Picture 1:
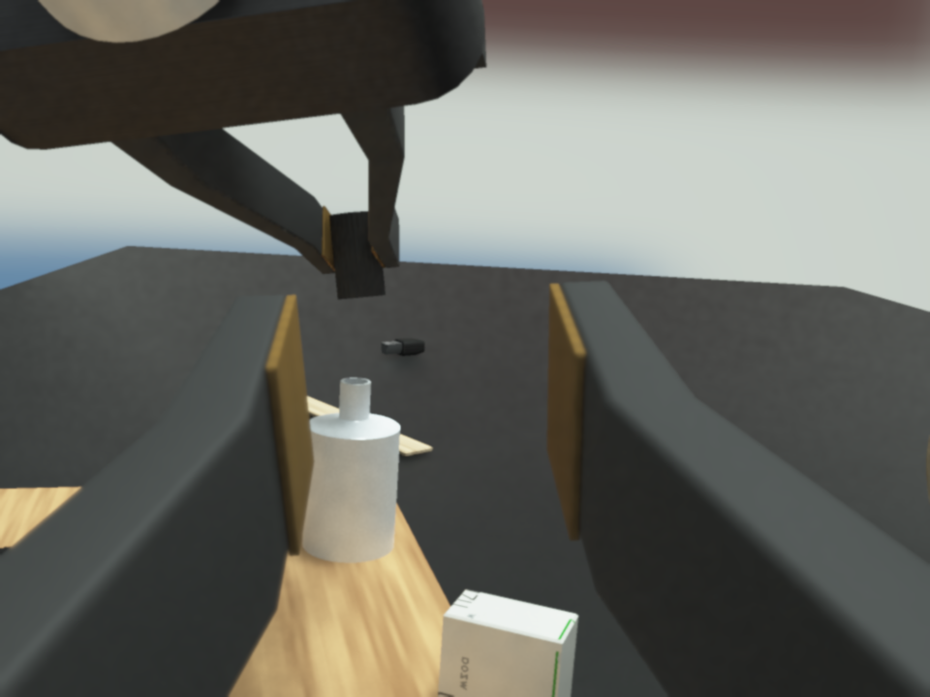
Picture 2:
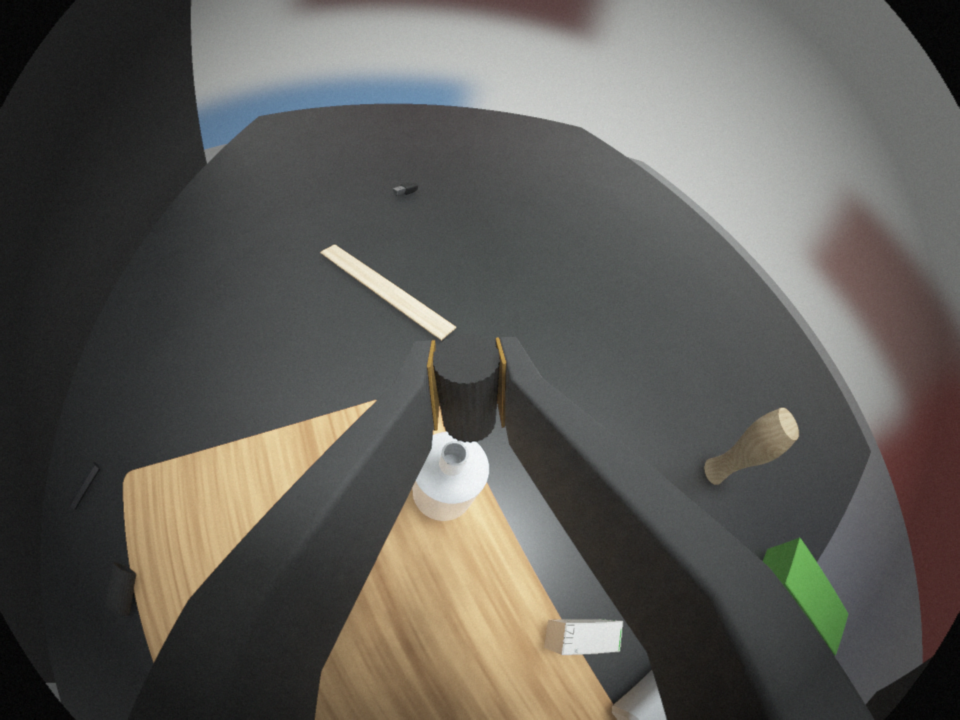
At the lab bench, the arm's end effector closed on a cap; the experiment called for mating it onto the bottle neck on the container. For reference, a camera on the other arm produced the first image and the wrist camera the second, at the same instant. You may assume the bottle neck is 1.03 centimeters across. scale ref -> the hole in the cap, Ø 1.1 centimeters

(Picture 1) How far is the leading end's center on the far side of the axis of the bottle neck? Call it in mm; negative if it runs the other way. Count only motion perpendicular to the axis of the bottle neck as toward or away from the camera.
-1
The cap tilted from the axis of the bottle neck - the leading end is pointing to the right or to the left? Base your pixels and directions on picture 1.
right
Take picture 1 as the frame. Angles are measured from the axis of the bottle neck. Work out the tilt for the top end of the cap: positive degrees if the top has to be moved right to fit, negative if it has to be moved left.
+8°
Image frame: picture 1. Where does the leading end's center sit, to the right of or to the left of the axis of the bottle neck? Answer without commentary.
right
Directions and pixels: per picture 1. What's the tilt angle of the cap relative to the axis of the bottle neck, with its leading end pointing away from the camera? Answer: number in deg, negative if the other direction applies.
-8
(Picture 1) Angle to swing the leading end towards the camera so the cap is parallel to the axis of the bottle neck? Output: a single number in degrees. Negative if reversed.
-8
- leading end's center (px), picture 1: (361, 297)
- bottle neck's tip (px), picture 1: (355, 381)
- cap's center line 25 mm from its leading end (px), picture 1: (354, 222)
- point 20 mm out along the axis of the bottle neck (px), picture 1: (358, 323)
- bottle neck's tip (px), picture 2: (455, 453)
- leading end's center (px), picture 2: (469, 419)
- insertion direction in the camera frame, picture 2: [-0.18, 0.60, 0.78]
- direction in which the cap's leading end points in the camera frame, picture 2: [0.00, 0.67, 0.74]
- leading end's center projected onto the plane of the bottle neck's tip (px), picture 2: (457, 453)
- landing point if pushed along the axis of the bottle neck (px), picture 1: (357, 381)
